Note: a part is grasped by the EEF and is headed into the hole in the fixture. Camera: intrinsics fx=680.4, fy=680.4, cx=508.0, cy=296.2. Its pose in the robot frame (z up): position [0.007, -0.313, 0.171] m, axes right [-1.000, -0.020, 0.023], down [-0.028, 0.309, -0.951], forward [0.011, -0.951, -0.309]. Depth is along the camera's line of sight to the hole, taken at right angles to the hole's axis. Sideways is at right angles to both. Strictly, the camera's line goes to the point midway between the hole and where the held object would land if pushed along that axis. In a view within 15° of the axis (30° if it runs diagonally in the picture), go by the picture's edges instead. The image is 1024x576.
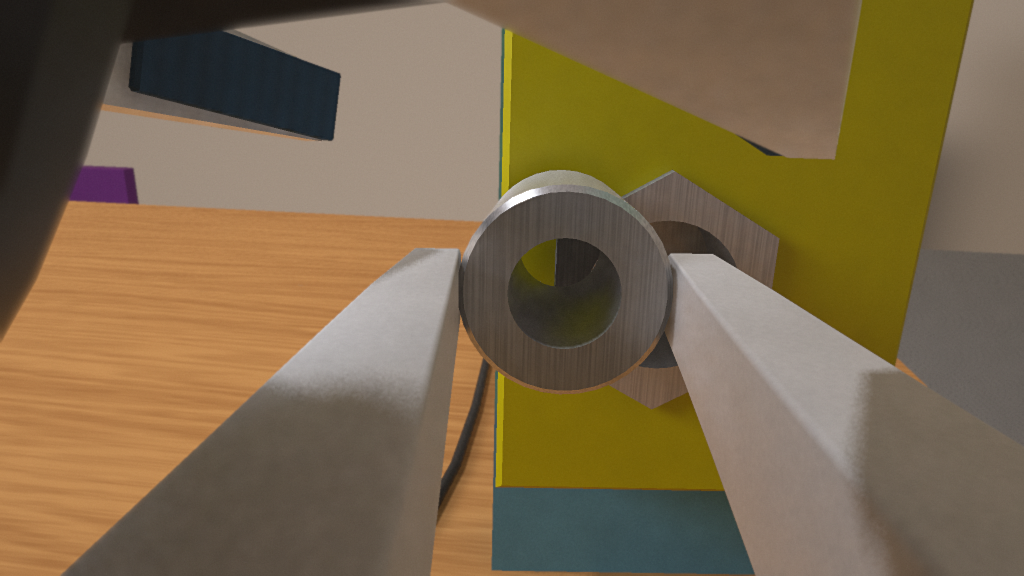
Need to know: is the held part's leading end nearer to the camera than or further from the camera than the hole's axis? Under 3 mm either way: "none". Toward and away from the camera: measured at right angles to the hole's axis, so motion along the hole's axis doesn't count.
Nearer
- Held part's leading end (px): [559, 247]

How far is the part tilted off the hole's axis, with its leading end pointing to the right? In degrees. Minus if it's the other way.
1
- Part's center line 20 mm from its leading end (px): [561, 263]

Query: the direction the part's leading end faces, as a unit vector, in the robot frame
[-0.04, -1.00, -0.08]
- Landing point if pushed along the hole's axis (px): [558, 243]
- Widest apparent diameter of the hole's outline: 158 px
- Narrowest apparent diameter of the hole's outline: 144 px

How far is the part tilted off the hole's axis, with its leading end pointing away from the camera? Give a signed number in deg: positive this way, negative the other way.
6

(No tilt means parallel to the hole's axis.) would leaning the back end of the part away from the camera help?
yes
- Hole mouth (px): [662, 297]

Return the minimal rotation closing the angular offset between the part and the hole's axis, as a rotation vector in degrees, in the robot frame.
[-5, 0, 4]

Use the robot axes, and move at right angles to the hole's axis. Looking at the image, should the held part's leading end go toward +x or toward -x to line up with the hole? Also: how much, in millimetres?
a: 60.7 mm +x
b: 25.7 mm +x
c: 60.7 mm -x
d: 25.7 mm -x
d

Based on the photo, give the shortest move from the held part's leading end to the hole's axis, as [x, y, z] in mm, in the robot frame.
[-25.7, -0.6, -12.7]
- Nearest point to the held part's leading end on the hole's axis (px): [666, 302]
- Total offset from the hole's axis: 28.6 mm
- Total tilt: 6°
